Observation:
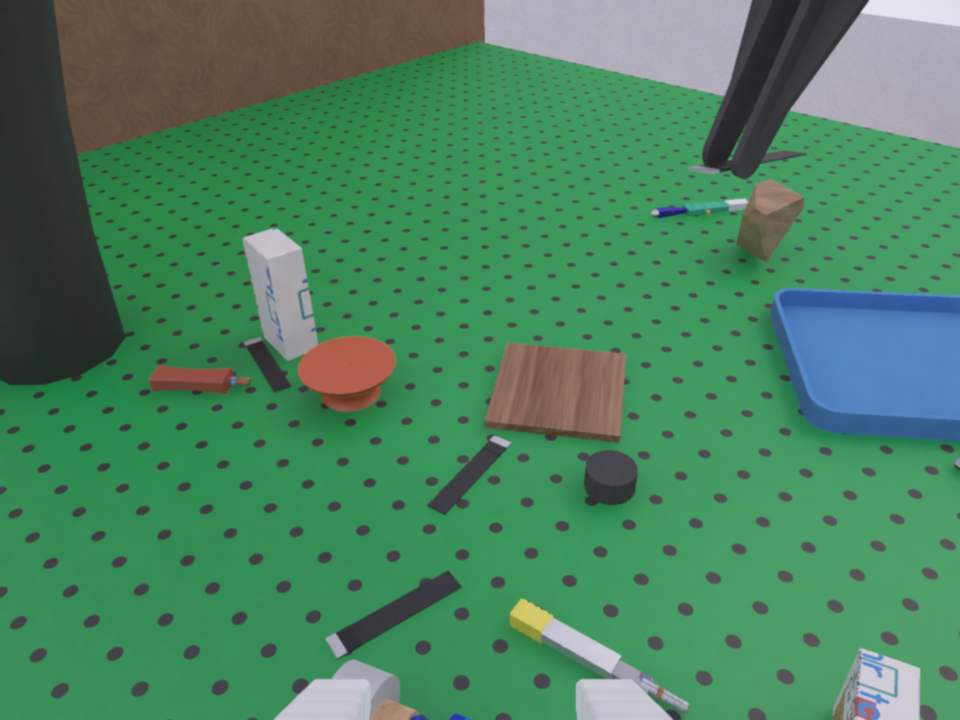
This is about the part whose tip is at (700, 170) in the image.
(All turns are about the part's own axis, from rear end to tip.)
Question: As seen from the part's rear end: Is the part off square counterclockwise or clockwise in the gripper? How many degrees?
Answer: Clockwise, 9.4°
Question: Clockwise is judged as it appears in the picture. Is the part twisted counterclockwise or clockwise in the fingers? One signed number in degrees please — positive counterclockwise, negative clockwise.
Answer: 9.4
